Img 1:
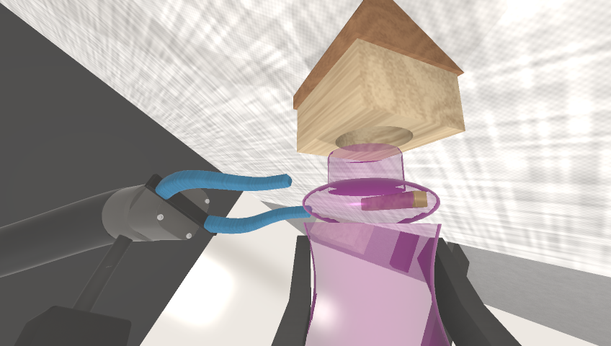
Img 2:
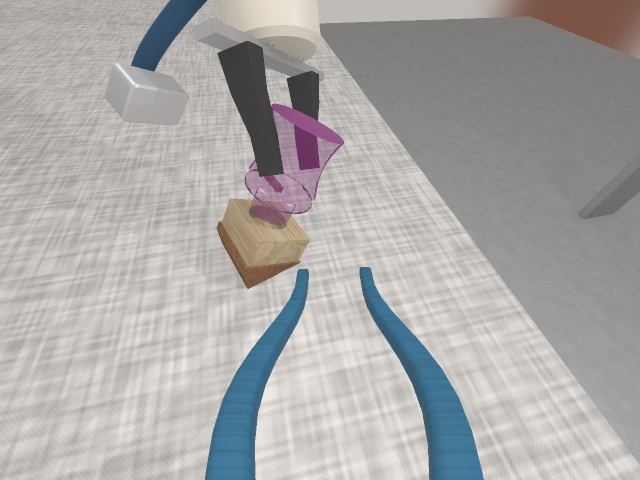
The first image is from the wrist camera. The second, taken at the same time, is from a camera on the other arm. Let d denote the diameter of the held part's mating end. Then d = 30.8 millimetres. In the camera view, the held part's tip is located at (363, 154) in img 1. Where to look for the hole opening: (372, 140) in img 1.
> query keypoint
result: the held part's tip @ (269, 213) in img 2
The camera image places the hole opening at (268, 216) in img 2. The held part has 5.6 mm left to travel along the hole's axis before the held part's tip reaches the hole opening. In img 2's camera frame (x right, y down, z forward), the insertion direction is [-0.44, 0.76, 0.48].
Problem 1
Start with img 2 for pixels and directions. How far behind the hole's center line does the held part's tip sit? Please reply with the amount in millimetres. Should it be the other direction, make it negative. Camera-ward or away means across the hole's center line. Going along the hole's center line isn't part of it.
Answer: -4.0
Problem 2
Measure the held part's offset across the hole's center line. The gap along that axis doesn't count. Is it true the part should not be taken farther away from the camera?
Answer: No
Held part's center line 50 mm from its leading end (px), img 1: (369, 278)
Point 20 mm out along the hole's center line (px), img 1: (375, 186)
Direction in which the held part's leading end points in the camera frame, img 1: [0.01, -0.98, 0.21]
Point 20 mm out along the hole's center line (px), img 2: (277, 196)
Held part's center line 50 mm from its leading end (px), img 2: (295, 155)
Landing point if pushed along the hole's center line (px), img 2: (267, 219)
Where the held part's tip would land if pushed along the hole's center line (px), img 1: (362, 142)
